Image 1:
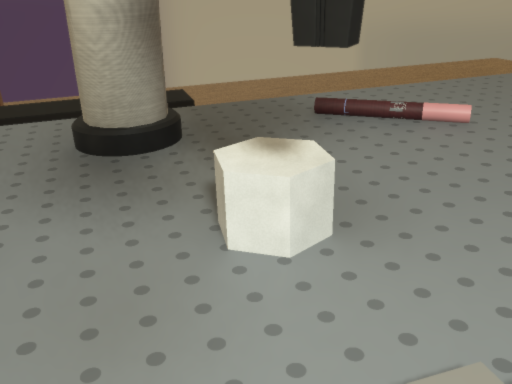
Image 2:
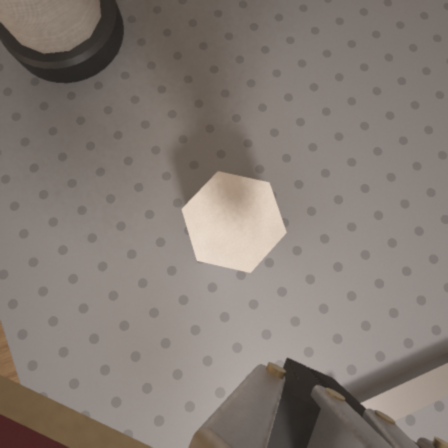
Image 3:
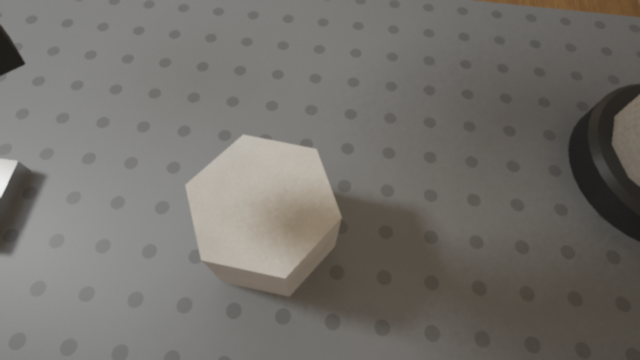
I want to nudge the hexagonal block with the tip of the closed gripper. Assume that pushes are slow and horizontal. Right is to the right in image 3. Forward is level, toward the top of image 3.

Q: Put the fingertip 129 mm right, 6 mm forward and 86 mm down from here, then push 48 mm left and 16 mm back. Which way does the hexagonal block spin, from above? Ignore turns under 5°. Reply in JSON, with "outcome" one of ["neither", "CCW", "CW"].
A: {"outcome": "neither"}
